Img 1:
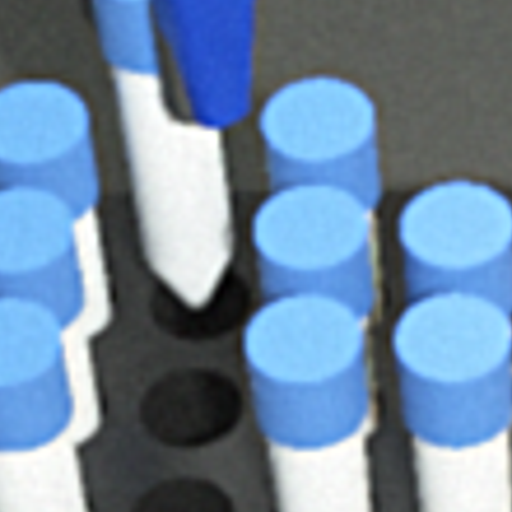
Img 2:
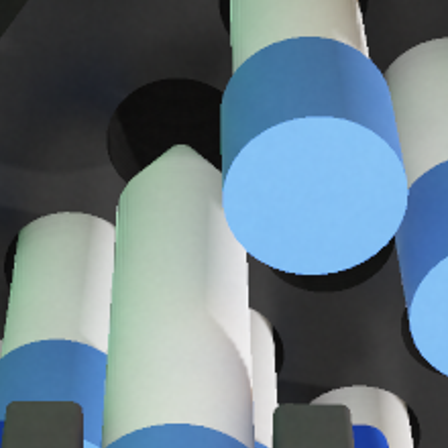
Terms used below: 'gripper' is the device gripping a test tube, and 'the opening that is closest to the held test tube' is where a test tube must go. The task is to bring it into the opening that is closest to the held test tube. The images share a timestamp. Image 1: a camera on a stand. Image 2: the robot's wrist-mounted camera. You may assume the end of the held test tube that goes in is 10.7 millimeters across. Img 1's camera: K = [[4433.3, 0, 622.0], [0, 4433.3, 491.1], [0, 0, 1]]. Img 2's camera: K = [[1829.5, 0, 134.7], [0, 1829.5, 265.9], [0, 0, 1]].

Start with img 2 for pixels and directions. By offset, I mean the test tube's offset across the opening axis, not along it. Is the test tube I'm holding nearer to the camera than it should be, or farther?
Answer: It's farther than it should be.
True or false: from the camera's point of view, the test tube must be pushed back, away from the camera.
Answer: False
